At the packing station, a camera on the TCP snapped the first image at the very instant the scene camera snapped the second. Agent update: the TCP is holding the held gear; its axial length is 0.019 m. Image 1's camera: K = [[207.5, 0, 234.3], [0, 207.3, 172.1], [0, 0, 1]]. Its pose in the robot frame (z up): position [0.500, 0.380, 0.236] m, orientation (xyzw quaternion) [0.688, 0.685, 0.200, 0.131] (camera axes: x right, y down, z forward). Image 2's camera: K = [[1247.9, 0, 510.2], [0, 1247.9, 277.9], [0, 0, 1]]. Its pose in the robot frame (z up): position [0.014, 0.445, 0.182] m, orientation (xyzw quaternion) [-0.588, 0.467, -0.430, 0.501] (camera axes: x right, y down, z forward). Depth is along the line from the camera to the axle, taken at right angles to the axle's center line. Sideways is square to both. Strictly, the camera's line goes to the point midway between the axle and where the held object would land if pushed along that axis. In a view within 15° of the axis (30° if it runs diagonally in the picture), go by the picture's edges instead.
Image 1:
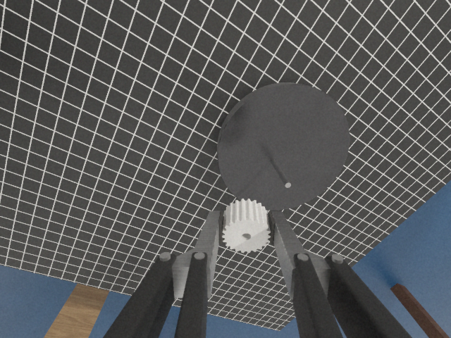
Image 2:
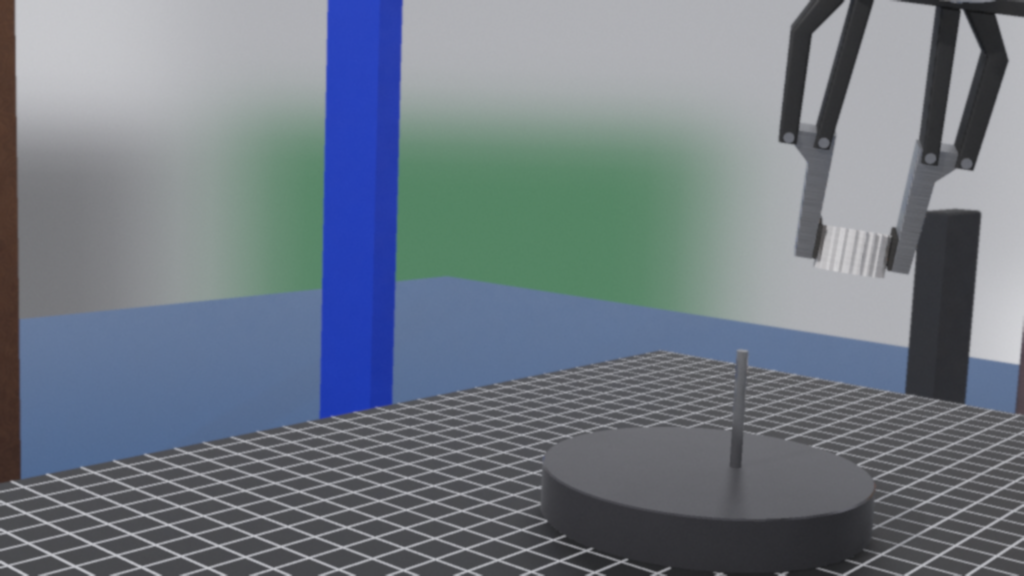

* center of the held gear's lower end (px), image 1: (245, 215)
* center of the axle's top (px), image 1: (288, 185)
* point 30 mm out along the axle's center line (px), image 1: (300, 204)
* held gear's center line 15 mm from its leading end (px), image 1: (246, 231)
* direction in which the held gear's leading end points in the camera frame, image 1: [0.01, -0.51, 0.86]
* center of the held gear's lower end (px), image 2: (848, 272)
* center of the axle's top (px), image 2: (742, 350)
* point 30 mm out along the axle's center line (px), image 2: (746, 286)
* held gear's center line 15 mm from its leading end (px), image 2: (854, 239)
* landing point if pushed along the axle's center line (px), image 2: (842, 357)
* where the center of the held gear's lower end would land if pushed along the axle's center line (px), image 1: (239, 187)

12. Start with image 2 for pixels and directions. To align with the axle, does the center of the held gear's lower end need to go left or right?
left

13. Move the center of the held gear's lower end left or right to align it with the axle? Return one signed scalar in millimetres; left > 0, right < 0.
44.8

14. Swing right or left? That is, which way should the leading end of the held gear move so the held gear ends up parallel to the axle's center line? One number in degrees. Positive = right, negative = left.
6

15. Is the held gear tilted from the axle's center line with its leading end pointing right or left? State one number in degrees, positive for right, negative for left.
-6

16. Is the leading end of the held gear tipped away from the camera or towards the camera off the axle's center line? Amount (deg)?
towards, 4°

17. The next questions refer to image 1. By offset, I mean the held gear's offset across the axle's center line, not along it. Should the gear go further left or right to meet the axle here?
right

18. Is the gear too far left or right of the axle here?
left
